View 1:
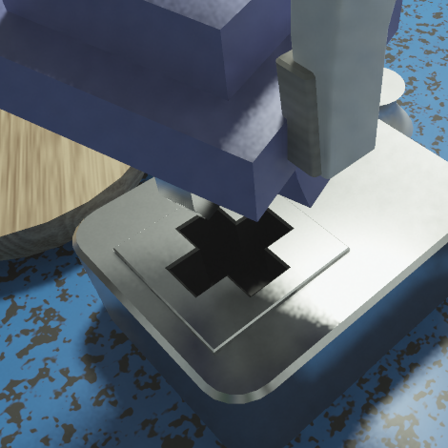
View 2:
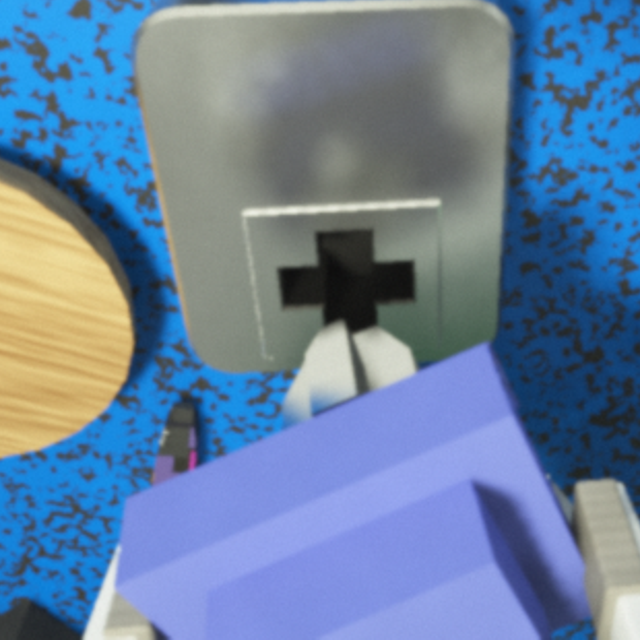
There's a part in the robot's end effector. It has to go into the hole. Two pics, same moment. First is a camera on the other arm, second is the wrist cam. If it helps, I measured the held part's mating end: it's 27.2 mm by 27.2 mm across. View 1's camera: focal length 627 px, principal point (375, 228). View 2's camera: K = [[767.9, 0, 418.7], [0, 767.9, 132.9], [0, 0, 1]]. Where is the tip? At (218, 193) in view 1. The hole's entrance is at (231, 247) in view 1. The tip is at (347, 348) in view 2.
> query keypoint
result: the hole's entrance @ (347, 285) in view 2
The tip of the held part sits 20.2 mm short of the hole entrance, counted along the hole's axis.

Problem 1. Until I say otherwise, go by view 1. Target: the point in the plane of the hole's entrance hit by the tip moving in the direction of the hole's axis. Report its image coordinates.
(231, 247)
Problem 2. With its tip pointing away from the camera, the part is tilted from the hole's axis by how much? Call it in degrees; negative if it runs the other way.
6.6
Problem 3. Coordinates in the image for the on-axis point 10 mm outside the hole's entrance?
(225, 221)
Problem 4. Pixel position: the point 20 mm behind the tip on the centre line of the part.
(208, 133)
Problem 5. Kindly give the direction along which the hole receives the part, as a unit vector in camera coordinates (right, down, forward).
[-0.02, 0.66, 0.75]
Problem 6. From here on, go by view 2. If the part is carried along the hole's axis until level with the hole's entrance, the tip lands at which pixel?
(347, 286)
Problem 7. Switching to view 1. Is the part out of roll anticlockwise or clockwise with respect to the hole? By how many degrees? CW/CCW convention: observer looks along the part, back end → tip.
20.0° anticlockwise
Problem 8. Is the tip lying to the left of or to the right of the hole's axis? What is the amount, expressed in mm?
0.1 mm left
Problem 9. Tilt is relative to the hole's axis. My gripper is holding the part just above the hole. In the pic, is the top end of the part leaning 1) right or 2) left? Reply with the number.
1
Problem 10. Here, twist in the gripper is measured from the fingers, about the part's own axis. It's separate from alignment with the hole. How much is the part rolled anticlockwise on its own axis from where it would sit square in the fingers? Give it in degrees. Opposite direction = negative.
20.0
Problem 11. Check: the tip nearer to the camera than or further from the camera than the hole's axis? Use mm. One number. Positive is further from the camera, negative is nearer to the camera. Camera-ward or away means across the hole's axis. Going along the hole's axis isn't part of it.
0.0
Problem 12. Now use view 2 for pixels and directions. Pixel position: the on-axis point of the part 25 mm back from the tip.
(363, 445)
